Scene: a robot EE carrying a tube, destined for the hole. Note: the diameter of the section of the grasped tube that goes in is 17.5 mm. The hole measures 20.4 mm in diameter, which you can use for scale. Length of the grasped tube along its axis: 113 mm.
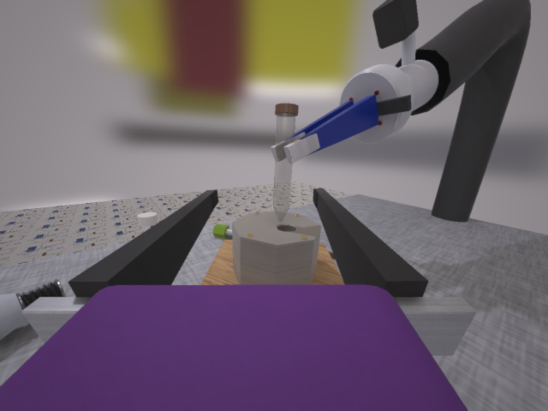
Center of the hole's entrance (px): [286, 227]
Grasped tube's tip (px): [280, 221]
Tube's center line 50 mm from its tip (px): [283, 174]
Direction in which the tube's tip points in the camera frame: [-0.04, 0.97, 0.25]
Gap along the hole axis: 6.3 mm
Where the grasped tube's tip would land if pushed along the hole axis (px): [280, 226]
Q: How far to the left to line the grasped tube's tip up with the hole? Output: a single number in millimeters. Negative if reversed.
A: -7.2
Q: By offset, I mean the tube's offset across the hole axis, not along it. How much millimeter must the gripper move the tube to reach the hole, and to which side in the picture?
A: 7.2 mm to the right
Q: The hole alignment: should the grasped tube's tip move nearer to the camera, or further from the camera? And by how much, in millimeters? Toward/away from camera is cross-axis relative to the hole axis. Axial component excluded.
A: Hard to tell from this view: probably between 4.0 mm nearer and 8.0 mm further. I'd look again from closer, or from another side.
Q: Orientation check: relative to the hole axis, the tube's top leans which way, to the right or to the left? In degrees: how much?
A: Right, 0.1 degrees
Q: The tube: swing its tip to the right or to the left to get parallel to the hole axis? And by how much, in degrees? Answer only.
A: Right, 0.1 degrees
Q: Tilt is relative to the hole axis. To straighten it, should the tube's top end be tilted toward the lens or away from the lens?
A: Toward the lens, 2.9 degrees.
